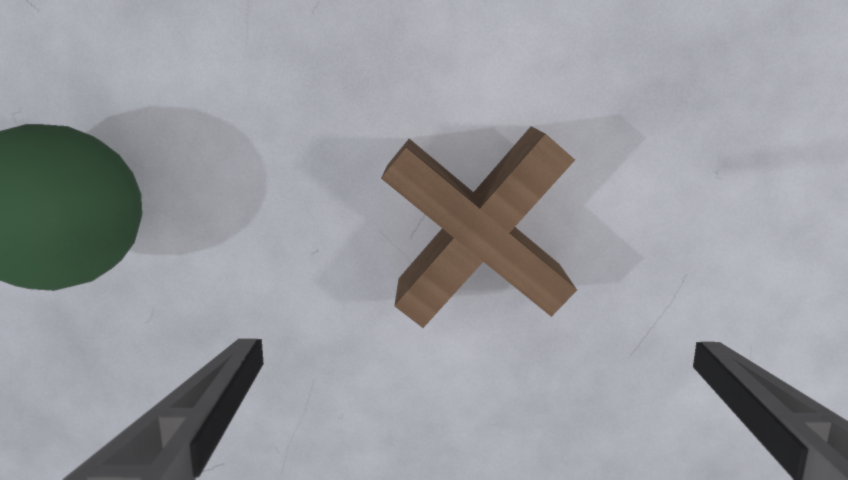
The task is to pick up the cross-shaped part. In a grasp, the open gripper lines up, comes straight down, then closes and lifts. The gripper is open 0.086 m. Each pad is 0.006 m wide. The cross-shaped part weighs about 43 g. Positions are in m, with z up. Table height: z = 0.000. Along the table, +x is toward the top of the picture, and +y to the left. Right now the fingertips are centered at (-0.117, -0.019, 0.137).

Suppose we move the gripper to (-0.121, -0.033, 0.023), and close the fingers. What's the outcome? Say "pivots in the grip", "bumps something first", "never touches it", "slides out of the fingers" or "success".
success
